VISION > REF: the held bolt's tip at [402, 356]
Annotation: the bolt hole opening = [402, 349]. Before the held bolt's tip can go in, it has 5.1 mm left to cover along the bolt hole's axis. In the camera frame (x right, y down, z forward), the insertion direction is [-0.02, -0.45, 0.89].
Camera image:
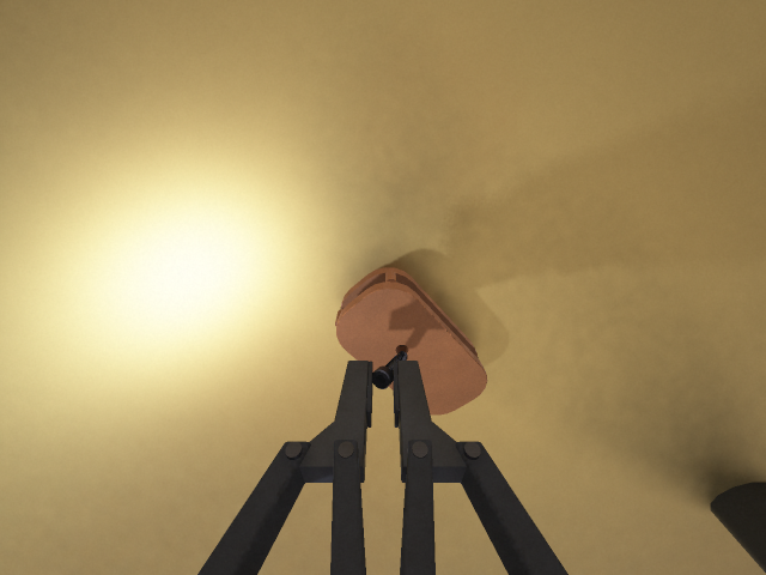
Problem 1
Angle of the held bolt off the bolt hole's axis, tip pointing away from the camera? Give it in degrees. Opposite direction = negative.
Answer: 22
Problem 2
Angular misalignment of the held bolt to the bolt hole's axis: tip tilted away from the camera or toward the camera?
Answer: Away
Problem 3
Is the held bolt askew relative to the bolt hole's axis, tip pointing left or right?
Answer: Right
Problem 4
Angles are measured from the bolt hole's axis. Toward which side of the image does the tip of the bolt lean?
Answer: Right
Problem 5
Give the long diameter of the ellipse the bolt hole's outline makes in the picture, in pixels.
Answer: 13 px
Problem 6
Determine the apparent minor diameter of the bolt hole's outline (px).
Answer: 10 px
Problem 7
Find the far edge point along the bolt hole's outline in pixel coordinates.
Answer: [402, 354]
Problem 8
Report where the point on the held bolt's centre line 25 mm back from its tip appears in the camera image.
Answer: [382, 377]
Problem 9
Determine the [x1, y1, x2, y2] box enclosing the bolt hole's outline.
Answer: [395, 344, 408, 354]
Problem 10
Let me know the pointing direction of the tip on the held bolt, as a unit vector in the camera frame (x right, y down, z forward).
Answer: [0.38, -0.12, 0.92]
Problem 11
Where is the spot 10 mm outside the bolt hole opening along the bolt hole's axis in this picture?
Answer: [403, 364]
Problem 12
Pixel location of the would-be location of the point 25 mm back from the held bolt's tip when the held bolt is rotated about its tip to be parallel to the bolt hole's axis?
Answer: [407, 398]
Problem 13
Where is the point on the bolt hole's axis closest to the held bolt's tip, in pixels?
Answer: [402, 357]
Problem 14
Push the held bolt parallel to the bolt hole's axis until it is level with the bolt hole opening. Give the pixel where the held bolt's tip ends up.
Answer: [402, 348]
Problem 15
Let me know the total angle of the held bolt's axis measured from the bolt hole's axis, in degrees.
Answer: 30 degrees
